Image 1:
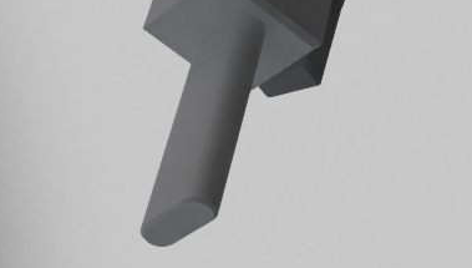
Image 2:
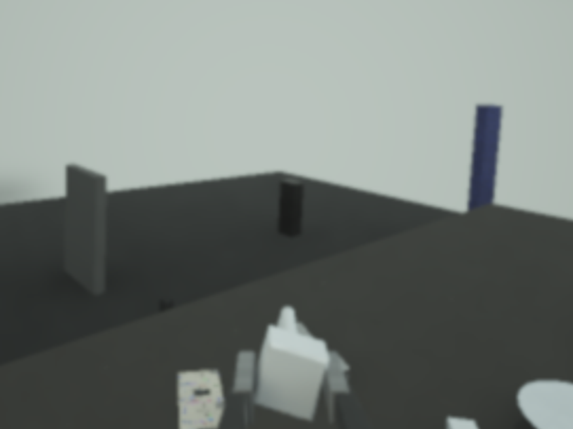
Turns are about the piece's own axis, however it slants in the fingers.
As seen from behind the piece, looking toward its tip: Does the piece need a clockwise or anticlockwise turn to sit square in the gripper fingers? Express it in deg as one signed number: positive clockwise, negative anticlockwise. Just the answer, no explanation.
-17

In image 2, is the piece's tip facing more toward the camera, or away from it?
away

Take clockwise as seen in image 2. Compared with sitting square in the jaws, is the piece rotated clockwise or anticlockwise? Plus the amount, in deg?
clockwise, 17 degrees

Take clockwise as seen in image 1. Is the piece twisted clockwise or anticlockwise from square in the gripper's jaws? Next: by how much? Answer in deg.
anticlockwise, 17 degrees
